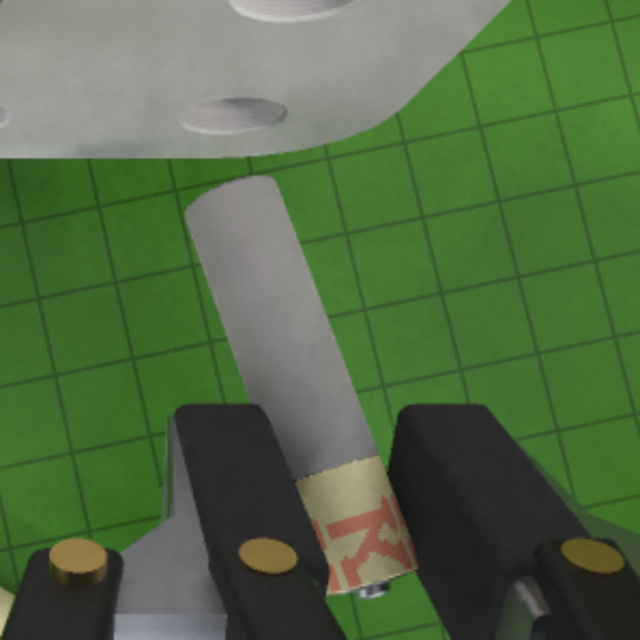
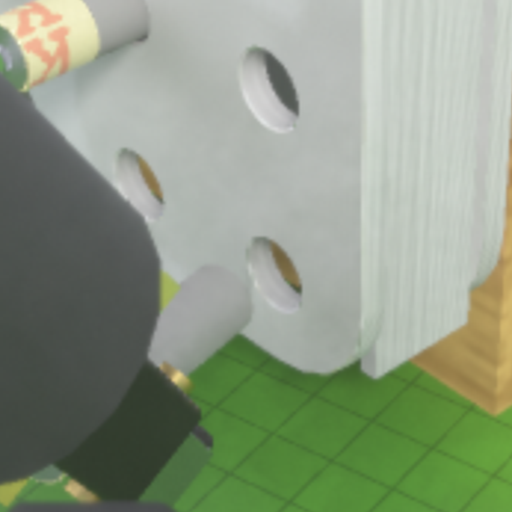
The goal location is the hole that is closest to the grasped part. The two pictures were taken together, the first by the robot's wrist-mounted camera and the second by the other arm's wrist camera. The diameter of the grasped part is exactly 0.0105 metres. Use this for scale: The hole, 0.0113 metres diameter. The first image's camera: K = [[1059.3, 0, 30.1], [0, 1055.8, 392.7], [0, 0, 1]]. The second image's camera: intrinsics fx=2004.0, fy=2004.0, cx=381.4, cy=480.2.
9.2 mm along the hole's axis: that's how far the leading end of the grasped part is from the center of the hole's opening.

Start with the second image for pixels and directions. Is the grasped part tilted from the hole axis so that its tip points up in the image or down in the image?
Up
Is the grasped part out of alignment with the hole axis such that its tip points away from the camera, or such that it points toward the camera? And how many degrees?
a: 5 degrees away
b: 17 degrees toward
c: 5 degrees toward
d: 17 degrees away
d
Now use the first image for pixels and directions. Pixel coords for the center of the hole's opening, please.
[232, 117]
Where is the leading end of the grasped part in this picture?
[228, 196]
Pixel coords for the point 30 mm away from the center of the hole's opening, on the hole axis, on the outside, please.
[236, 384]
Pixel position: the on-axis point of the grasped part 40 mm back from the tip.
[356, 545]
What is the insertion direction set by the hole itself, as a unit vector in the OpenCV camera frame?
[0.00, -1.00, 0.08]
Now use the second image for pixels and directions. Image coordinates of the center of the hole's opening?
[273, 275]
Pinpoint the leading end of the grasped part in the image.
[222, 297]
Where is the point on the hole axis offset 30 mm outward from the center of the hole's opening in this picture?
[109, 367]
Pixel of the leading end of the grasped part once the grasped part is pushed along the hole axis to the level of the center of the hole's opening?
[270, 270]
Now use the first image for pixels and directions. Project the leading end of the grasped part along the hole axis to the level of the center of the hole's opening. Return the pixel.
[227, 115]
